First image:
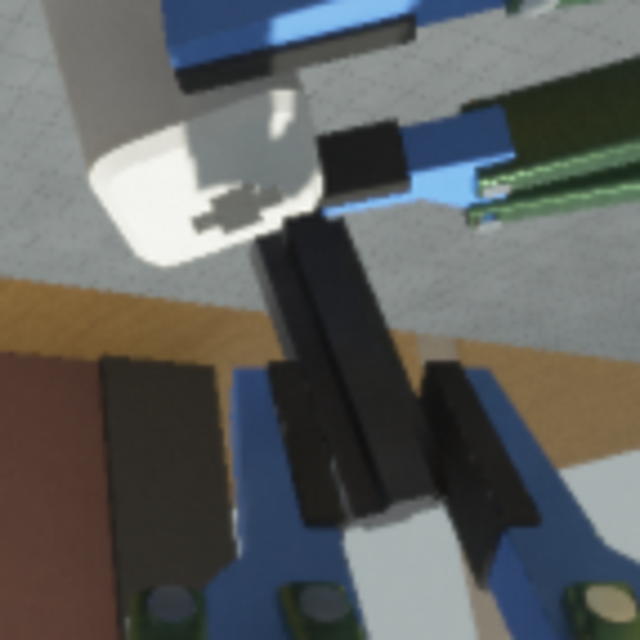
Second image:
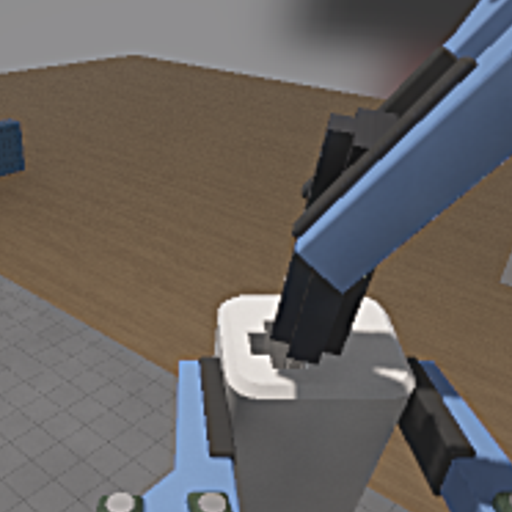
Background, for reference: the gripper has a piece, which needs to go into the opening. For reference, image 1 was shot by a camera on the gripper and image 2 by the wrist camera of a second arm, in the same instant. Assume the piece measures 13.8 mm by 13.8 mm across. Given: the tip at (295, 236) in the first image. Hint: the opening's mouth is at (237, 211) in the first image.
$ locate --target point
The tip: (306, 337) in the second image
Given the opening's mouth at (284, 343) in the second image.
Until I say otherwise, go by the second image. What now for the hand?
Swing the piece's back end 3° left, pivoting on its tip. Turn it 17° counterclockwise, as seen from its back end. Move the piece 4.1 mm left and 5.8 mm away from the camera. Then guide it straight in.
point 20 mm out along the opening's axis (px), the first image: (277, 326)
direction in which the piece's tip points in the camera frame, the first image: [-0.23, -0.87, 0.44]
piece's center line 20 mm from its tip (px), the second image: (333, 255)
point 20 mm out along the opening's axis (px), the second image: (300, 268)
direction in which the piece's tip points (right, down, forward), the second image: [-0.05, 0.71, 0.70]
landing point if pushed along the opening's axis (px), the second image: (298, 365)
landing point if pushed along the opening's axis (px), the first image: (278, 190)
